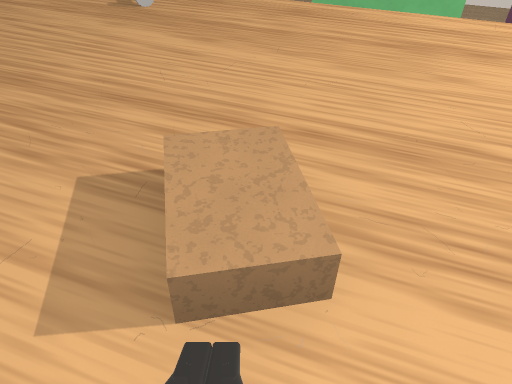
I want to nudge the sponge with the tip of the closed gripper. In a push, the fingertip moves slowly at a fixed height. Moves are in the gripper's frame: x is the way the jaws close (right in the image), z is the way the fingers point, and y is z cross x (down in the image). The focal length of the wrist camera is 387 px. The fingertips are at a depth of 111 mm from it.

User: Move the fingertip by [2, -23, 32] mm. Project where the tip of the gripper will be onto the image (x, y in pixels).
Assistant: [226, 264]

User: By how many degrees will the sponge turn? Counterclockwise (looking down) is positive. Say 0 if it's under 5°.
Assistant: 0
